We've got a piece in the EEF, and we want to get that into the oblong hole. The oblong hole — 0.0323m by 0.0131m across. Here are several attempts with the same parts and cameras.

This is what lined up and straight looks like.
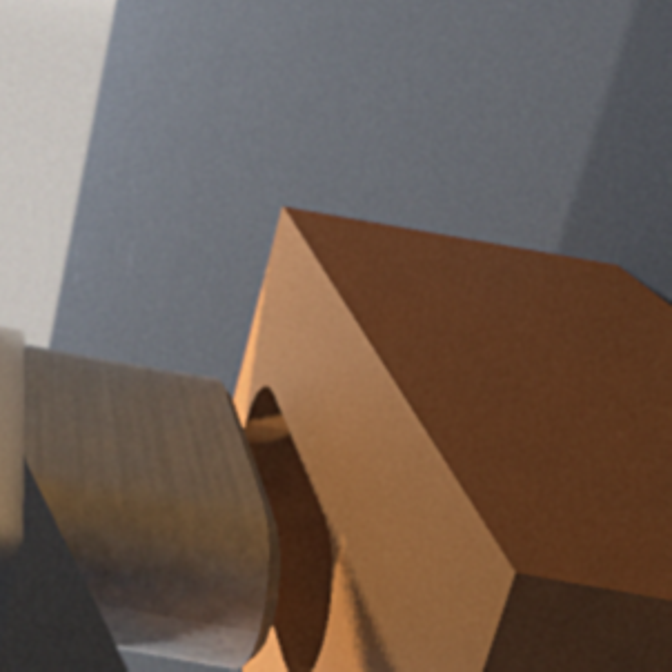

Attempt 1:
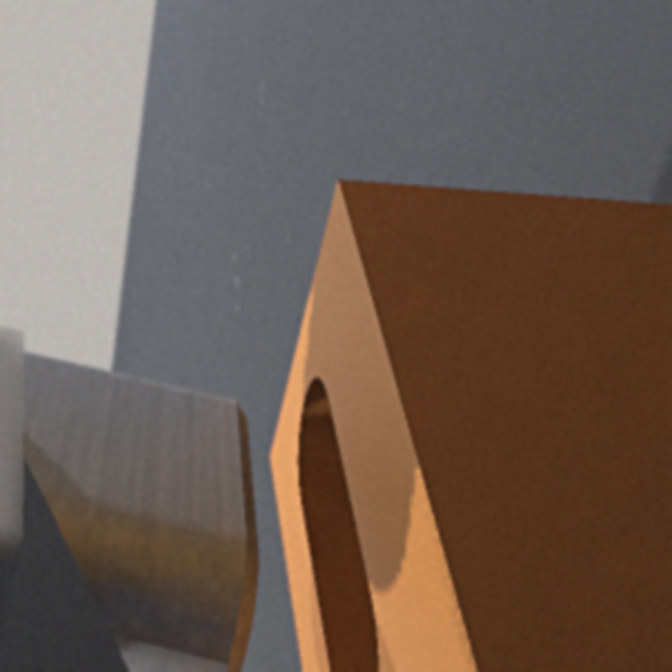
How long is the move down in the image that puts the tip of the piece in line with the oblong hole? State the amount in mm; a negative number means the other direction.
0.0
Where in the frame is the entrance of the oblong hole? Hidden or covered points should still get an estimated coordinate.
(332, 546)
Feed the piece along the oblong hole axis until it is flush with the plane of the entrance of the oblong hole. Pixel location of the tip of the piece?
(332, 545)

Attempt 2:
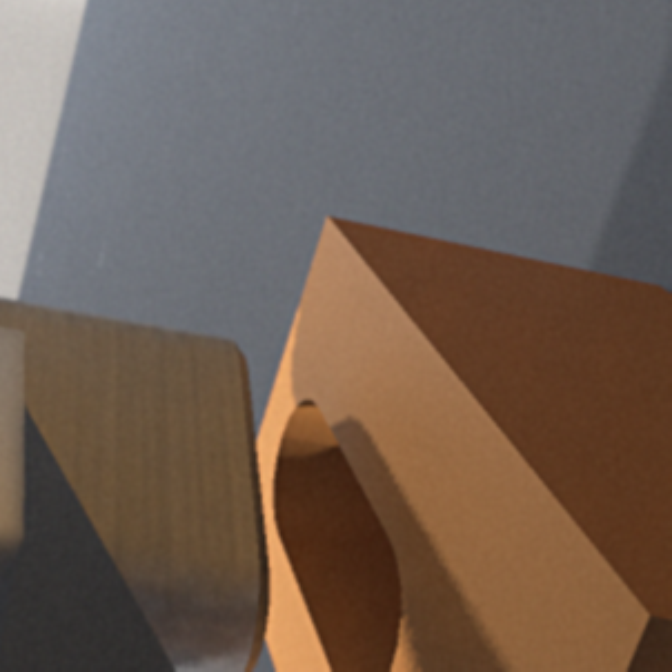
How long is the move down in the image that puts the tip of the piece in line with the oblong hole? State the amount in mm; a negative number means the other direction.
+1.5
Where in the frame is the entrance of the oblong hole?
(327, 536)
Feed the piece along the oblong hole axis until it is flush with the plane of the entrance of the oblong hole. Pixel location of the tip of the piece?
(318, 515)

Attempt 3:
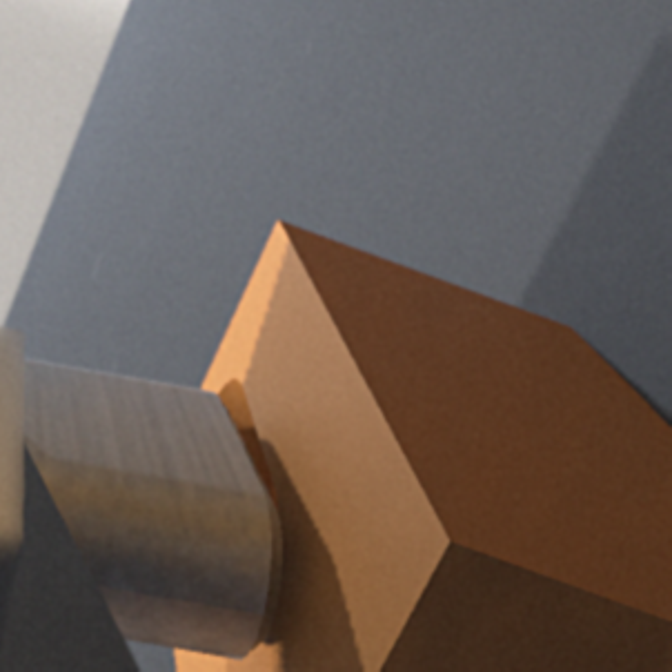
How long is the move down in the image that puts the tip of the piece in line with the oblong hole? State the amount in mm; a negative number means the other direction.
-1.3
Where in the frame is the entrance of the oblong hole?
(229, 494)
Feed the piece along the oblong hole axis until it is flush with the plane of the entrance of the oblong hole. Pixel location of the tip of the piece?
(257, 520)

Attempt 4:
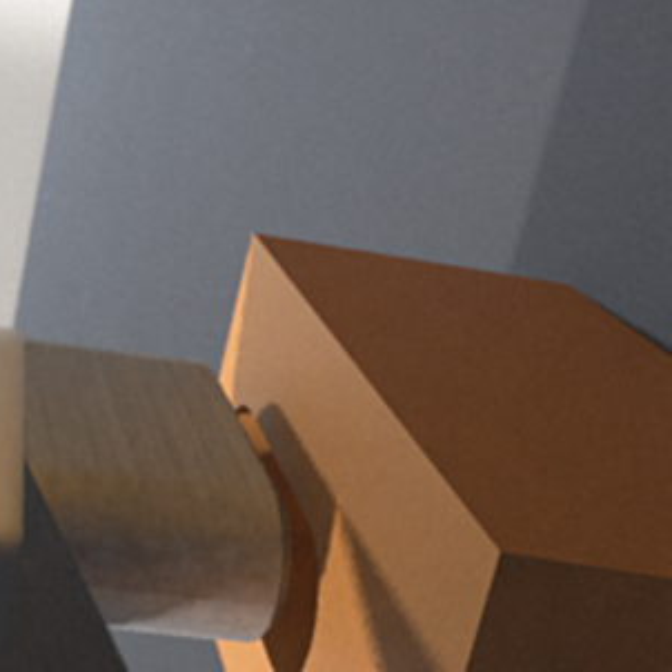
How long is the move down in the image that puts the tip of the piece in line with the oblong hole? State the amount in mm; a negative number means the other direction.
+3.0
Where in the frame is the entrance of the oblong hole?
(260, 529)
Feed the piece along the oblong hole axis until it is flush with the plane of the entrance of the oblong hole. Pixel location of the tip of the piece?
(268, 493)

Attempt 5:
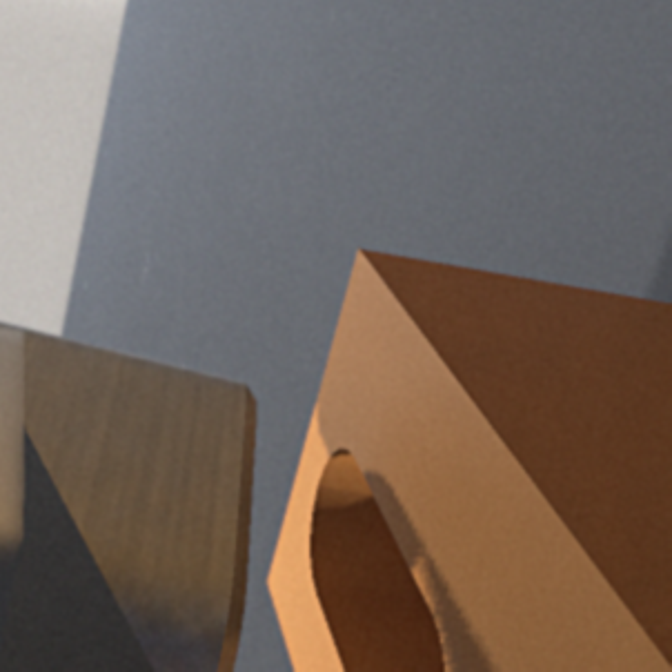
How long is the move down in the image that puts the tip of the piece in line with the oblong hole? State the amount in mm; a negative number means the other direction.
+2.9
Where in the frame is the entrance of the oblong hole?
(366, 601)
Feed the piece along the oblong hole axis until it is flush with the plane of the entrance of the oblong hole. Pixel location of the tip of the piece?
(350, 559)
